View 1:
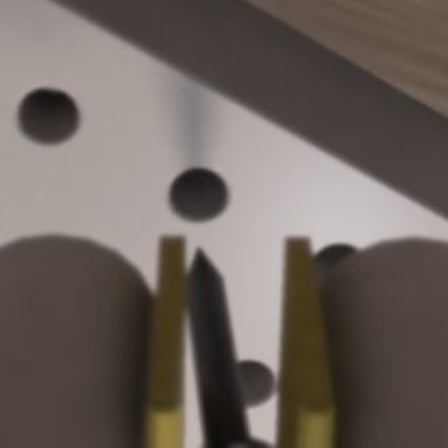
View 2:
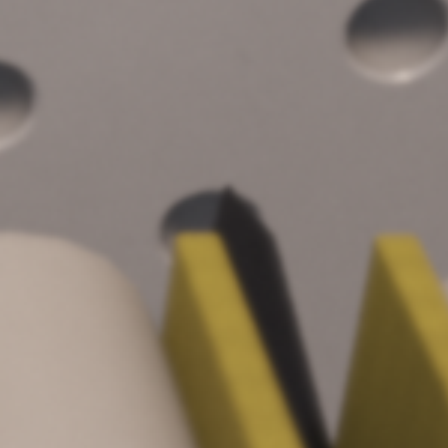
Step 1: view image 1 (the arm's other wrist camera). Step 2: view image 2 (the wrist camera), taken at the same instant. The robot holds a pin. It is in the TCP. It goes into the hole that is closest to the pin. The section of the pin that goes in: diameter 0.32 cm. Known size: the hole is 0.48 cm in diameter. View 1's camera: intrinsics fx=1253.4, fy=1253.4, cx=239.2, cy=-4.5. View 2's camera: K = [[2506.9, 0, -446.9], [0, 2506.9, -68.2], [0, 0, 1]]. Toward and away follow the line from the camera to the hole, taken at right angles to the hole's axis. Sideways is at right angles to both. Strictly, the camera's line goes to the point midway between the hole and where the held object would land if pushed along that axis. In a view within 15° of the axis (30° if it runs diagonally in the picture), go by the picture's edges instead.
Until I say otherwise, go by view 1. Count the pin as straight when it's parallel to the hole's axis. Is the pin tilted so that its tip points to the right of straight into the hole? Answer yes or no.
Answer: no
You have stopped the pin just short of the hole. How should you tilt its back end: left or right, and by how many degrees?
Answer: Left, 3°
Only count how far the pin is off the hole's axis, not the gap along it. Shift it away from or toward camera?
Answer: Toward
